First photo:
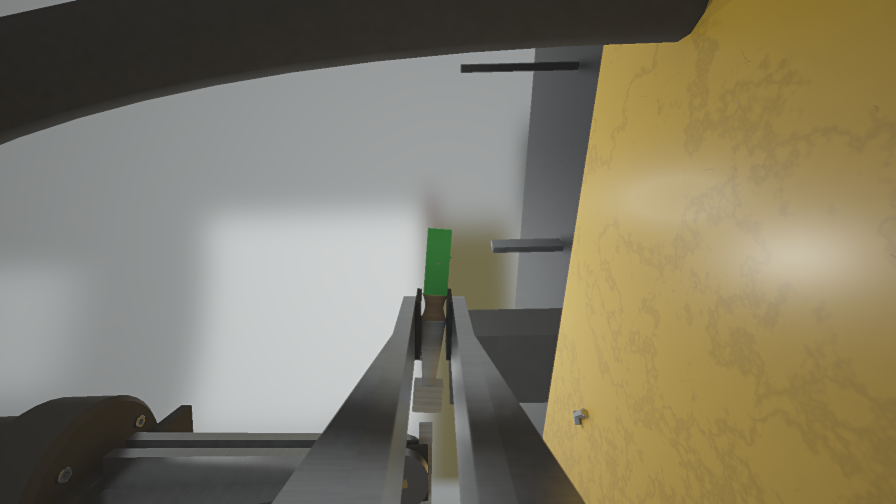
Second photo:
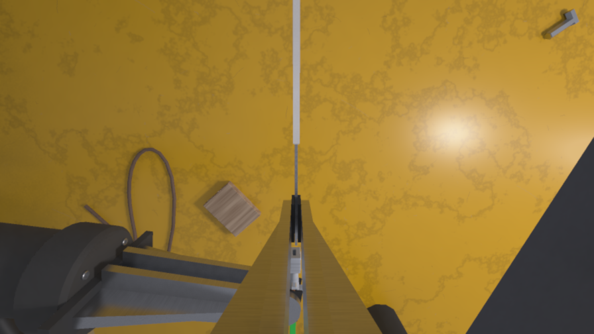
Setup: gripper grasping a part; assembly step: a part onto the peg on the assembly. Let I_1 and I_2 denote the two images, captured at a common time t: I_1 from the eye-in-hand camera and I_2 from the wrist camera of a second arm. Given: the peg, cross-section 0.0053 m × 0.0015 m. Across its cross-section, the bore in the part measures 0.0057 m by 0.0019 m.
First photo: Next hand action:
Tilt the part's back end 3° left, pivoting on its leading end. Move the part 1.1 mm farther from the camera. Then push it straight on.
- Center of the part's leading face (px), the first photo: [426, 408]
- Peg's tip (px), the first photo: [425, 422]
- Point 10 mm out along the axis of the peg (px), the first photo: [426, 398]
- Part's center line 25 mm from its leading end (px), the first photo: [431, 346]
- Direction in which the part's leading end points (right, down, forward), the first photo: [-0.07, 0.99, 0.08]
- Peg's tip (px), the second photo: [296, 243]
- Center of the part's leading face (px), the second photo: [294, 252]
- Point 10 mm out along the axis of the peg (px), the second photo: [296, 257]
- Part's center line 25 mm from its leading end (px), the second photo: [293, 285]
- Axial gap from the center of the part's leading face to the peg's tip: 6.6 mm
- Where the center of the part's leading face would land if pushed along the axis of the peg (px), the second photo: [294, 242]
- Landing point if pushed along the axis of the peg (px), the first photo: [426, 424]
